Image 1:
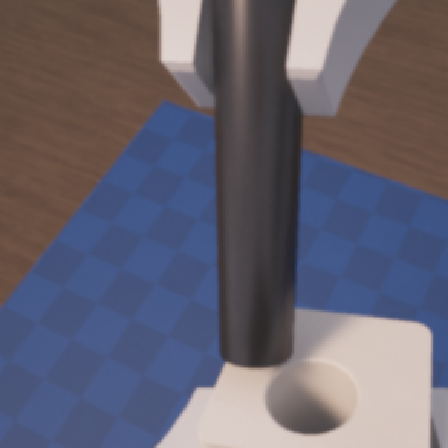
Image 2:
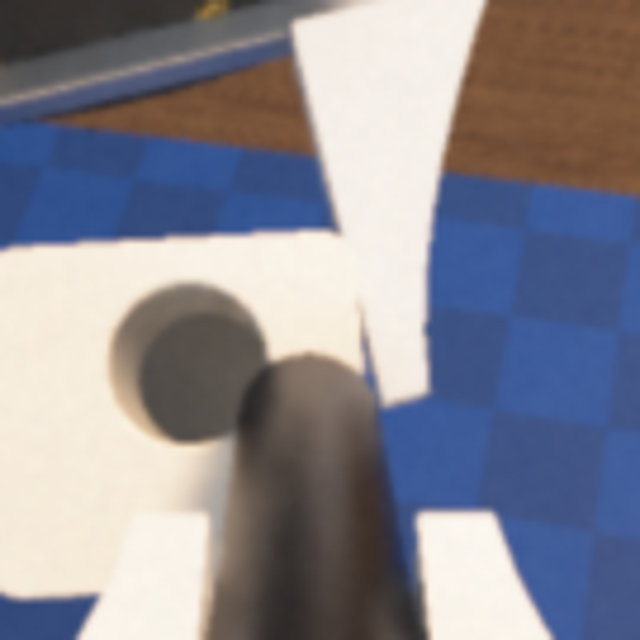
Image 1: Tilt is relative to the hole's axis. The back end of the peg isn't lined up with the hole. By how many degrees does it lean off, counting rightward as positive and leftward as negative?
+6°
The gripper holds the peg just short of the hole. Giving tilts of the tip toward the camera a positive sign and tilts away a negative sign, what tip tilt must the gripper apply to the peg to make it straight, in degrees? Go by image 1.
-18°
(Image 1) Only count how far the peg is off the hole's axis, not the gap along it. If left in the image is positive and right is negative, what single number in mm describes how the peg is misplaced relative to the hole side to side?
+12.6 mm
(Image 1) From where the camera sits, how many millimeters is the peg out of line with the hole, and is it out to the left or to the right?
12.6 mm, to the left
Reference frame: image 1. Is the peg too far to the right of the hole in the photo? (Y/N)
N
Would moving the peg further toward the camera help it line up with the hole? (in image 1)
Yes
